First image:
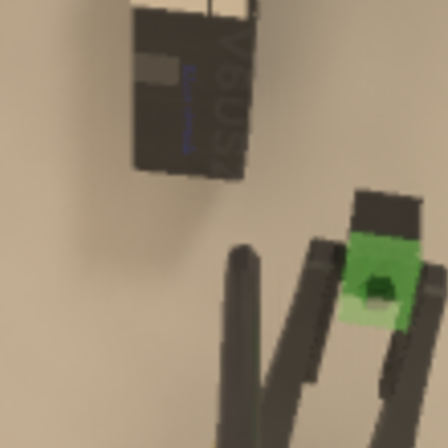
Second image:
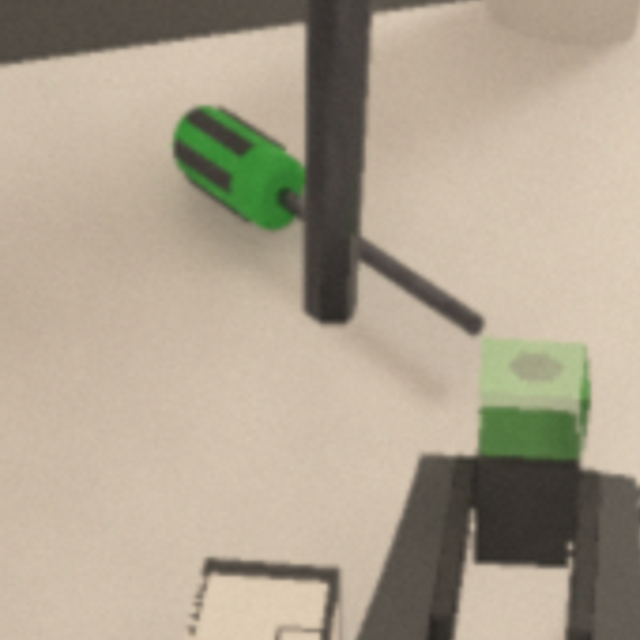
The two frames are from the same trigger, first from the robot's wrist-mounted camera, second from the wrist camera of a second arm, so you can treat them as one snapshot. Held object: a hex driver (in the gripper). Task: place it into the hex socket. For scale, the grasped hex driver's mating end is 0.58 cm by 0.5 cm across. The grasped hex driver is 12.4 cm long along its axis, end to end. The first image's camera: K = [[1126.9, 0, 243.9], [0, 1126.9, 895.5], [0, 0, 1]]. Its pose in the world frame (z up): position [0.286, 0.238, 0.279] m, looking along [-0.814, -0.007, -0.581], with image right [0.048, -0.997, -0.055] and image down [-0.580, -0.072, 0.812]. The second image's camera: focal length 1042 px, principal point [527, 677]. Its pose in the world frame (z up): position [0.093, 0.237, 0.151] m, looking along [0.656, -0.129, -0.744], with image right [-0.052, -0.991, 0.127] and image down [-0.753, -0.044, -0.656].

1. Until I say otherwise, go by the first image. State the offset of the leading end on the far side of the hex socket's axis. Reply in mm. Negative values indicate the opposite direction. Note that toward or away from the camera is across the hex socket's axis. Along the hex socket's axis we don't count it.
-3.2
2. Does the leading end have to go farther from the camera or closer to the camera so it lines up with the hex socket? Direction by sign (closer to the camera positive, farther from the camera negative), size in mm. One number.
-3.2
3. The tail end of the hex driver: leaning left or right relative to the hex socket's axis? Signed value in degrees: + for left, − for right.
-5
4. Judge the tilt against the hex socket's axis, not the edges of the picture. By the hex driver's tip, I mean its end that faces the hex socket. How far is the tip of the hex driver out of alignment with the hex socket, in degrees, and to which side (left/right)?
5 degrees, left
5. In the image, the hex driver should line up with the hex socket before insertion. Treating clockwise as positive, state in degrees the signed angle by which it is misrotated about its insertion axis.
-15°
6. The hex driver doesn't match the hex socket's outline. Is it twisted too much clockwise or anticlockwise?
anticlockwise
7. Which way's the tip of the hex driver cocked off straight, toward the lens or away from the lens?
Away
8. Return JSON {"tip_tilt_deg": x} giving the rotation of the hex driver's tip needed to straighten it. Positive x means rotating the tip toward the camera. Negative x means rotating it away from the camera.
{"tip_tilt_deg": 2}
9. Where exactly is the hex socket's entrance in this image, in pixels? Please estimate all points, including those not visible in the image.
[378, 294]
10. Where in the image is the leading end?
[242, 260]
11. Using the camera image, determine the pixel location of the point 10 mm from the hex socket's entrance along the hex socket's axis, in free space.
[376, 325]
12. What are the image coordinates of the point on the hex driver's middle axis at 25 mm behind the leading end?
[240, 337]
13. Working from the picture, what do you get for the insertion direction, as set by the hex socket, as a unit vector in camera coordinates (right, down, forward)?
[0.10, -0.81, 0.58]
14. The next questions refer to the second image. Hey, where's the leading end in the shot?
[329, 315]
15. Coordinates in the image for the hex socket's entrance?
[535, 367]
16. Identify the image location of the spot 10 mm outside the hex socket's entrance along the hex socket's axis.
[543, 280]
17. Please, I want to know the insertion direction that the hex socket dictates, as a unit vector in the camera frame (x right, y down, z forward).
[-0.08, 0.66, 0.75]
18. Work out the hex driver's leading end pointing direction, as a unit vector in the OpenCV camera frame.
[-0.17, 0.68, 0.72]
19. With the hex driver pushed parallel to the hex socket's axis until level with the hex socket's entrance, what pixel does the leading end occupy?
[331, 337]
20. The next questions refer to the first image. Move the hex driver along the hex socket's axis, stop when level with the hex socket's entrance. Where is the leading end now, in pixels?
[244, 252]
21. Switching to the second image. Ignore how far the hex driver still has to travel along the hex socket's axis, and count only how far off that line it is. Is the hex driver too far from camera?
Yes
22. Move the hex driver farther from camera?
No
